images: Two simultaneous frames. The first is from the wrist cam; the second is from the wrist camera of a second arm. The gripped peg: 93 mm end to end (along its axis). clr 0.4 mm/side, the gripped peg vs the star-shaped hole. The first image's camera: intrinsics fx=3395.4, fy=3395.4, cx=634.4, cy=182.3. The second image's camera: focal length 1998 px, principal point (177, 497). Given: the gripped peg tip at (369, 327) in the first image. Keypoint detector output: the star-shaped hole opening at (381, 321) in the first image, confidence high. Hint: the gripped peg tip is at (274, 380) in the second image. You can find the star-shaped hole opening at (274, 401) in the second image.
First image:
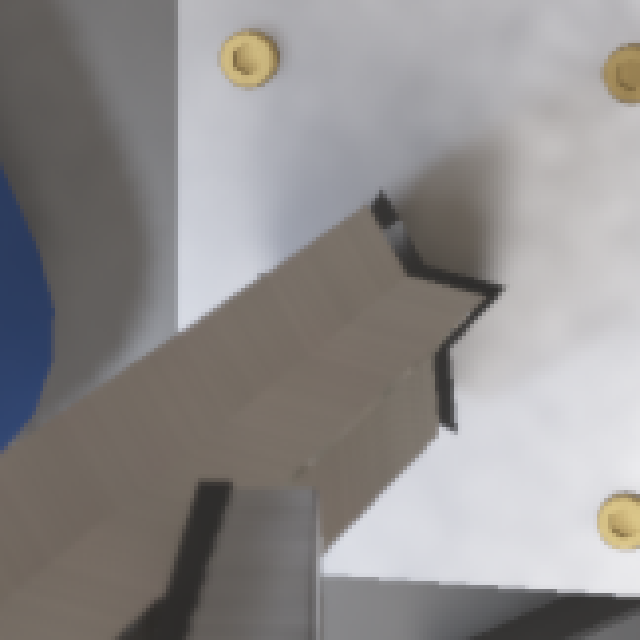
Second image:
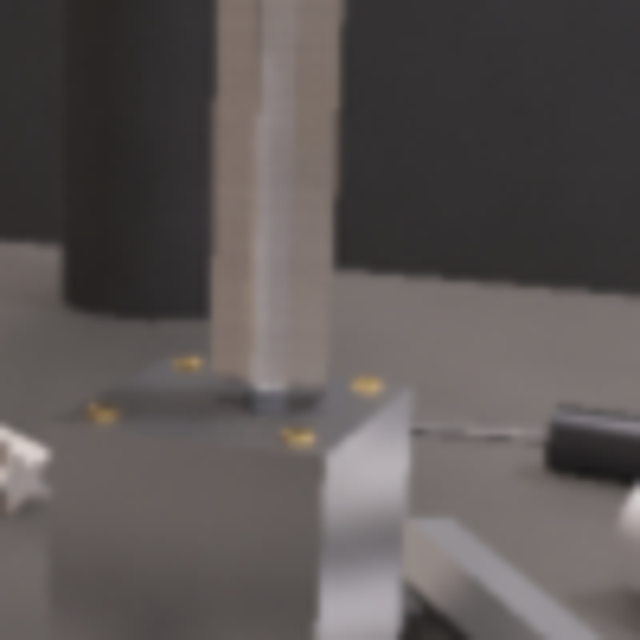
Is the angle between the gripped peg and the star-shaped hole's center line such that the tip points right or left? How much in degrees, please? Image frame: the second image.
0 deg

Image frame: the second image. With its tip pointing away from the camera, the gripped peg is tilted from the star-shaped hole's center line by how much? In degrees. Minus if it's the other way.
-1

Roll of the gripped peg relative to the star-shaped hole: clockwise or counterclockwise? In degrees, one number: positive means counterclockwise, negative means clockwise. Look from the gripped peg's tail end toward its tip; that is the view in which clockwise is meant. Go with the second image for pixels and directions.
0

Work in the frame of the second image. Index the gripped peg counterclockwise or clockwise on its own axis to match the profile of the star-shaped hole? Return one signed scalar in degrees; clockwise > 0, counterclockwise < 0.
0
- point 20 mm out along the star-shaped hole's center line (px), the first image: (304, 379)
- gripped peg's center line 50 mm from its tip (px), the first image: (153, 506)
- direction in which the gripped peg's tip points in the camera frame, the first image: [0.17, -0.16, 0.97]
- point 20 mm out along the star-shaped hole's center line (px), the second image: (279, 261)
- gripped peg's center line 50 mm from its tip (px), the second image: (285, 13)
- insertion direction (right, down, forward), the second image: [-0.02, 0.96, 0.29]
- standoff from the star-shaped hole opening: 3.2 mm
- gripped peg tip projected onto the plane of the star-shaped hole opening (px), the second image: (273, 402)
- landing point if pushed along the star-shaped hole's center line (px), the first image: (381, 318)
